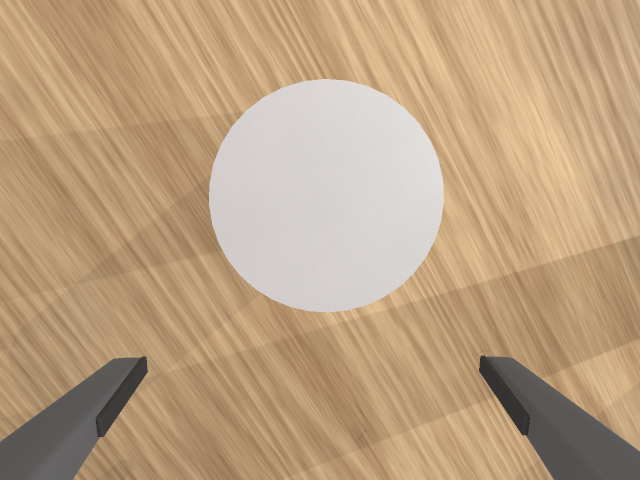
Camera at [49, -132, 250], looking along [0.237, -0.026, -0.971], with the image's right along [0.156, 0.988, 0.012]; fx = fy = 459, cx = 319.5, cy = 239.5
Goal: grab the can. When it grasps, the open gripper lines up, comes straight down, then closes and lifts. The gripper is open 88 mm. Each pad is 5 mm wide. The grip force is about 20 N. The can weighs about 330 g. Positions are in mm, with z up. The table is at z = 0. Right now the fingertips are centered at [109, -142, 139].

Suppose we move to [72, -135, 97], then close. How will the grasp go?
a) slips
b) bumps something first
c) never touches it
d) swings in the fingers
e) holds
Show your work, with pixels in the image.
Open fingertips: [185, 199] and [447, 200]
Their height above the table: 97 mm
Way in: clear.
The fingers overlap it by 25 mm from their tips.
Width at the pads: 65 mm
Once gripped, the pads press on it about 5° from head-on.
Weight: about 330 g
Center of mass: [322, 179], 4 mm horizontally from the middle of where it's gripped
The pads can hold that.
Answer: e
